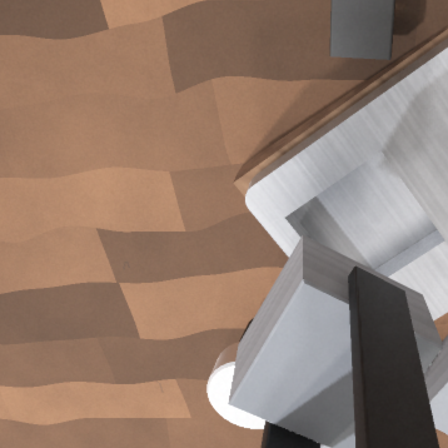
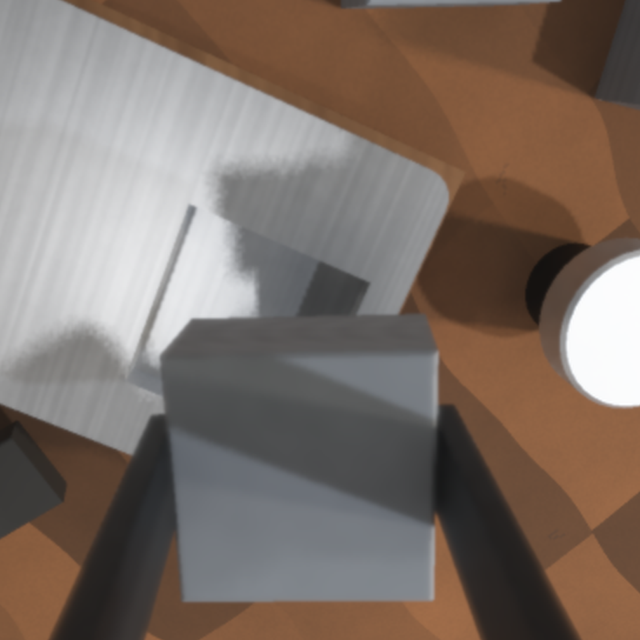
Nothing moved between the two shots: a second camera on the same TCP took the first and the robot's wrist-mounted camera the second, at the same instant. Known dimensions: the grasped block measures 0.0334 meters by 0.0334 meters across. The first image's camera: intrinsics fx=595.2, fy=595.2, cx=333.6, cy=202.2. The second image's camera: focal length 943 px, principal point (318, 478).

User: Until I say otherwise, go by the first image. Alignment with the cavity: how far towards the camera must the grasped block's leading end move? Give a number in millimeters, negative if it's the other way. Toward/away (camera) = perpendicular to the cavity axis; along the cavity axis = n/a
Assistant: +6.6
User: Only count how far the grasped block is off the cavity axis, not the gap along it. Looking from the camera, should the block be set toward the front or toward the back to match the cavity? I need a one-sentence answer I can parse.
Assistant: It should be set toward the front.
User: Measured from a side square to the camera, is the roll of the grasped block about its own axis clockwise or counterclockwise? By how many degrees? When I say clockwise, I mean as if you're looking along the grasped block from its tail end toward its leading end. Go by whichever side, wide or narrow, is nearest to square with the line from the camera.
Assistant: 34° clockwise
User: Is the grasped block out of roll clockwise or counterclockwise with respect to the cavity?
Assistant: Counterclockwise
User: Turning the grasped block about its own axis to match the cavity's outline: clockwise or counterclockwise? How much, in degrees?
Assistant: 25° clockwise
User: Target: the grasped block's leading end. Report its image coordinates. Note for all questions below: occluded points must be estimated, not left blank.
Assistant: (329, 318)
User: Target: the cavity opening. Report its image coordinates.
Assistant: (365, 229)
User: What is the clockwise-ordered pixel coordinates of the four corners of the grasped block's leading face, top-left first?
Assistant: (303, 236), (419, 294), (353, 392), (241, 342)
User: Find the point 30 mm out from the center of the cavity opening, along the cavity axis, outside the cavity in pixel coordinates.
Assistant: (374, 274)
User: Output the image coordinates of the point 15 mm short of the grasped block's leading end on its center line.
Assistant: (332, 352)
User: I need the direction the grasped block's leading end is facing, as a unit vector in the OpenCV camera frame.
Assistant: [-0.05, -0.32, 0.94]
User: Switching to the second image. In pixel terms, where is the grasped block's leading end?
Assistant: (311, 426)
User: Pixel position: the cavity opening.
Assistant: (244, 332)
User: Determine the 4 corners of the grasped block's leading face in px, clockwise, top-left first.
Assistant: (196, 321), (421, 317), (418, 525), (211, 527)
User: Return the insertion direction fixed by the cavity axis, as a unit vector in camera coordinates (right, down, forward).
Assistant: [0.00, -0.36, 0.93]
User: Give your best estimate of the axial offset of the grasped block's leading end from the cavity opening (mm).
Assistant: 38.1
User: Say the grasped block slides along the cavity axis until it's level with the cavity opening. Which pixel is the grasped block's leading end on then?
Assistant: (313, 363)
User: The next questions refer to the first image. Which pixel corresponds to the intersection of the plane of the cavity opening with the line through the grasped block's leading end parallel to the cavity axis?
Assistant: (327, 252)
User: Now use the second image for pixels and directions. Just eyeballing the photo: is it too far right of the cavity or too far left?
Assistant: It's too far right.
